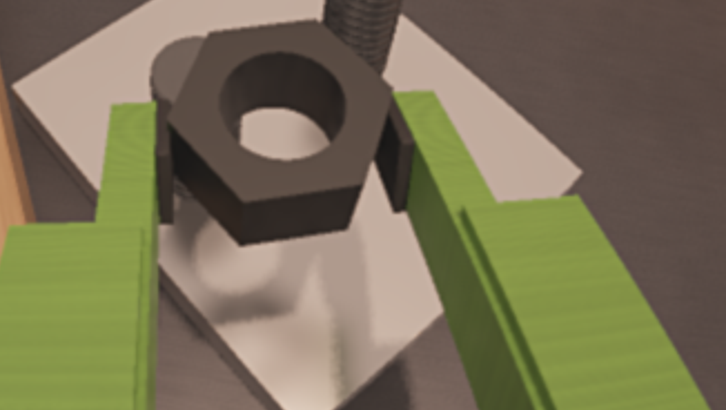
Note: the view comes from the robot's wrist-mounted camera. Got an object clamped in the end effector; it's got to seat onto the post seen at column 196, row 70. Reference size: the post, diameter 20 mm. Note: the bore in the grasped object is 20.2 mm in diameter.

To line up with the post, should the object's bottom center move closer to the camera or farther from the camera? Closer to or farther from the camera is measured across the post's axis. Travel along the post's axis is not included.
Farther
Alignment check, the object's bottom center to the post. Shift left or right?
Left
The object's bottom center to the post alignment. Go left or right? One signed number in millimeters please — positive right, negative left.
-15
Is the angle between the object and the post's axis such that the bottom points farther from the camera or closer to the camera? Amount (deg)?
Farther, 1°
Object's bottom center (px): (275, 157)
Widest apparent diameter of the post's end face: 88 px
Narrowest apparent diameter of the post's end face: 70 px
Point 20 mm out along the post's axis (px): (194, 4)
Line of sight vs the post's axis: 37°
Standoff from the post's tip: 11 mm
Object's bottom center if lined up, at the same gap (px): (195, 37)
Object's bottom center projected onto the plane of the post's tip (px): (271, 186)
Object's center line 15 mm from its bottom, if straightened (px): (281, 108)
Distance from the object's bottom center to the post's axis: 31 mm
